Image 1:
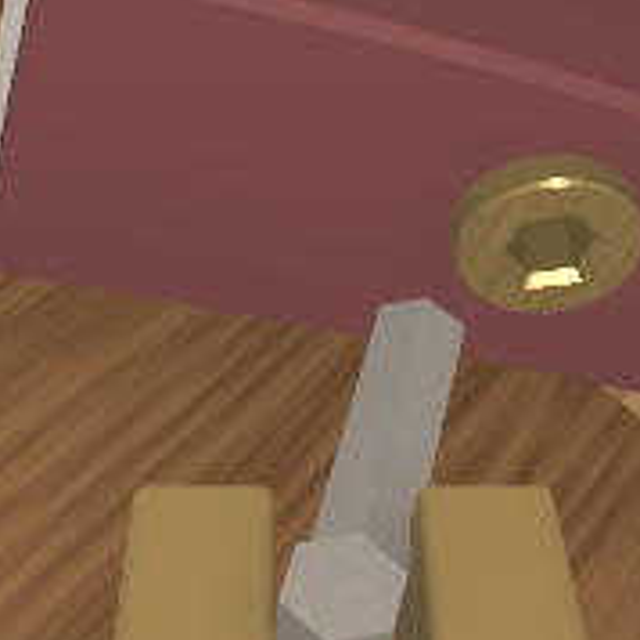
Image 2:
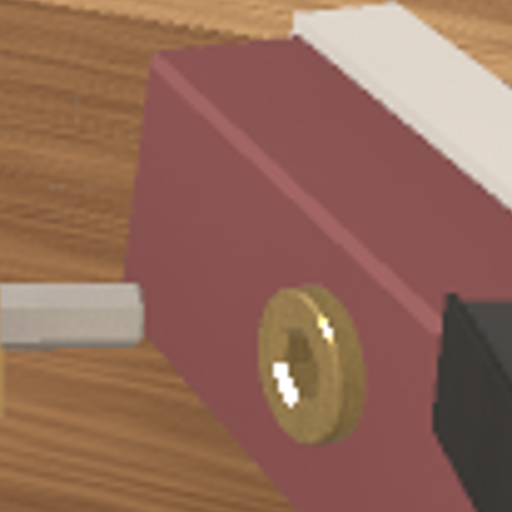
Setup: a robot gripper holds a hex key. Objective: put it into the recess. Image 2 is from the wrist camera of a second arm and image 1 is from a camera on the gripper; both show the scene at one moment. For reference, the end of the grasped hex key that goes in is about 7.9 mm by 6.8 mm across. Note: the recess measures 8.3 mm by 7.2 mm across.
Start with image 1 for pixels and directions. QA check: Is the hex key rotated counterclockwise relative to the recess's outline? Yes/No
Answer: Yes
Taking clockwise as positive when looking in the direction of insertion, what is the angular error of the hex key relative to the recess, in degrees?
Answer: -15°
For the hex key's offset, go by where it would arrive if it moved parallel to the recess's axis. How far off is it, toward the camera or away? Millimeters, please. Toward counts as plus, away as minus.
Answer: +8 mm
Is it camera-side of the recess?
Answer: Yes.
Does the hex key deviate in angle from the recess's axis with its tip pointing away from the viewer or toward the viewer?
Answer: away
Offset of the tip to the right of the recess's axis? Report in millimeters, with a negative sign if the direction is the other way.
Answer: -12
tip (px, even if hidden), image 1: (420, 327)
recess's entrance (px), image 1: (552, 252)
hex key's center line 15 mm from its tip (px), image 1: (381, 476)
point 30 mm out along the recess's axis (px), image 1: (609, 547)
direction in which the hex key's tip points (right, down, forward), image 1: [0.28, -0.80, 0.53]
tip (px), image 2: (139, 315)
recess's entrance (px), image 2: (295, 368)
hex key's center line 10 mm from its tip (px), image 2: (52, 316)
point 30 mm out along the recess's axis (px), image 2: (50, 408)
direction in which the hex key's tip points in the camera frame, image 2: [1.00, -0.01, 0.08]
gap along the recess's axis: 12 mm
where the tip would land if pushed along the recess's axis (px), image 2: (235, 300)
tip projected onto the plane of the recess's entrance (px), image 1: (406, 215)
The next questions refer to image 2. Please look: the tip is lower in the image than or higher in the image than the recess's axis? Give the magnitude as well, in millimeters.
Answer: 9 mm higher
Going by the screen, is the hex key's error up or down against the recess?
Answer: The error is up on the screen.
